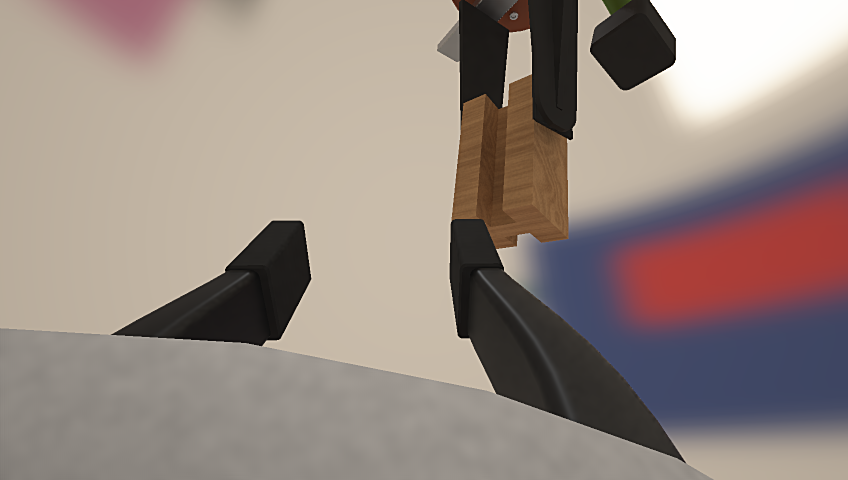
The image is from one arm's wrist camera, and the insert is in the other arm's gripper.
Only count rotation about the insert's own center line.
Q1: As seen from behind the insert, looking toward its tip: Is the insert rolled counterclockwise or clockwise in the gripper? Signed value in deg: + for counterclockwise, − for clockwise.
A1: 19
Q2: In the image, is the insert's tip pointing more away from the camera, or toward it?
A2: Toward
